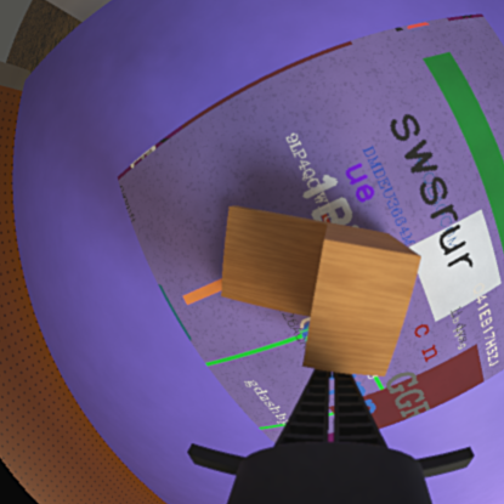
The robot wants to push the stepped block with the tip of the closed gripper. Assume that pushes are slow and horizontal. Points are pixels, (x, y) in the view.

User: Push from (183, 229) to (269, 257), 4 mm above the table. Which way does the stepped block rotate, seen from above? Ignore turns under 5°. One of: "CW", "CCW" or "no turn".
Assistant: no turn
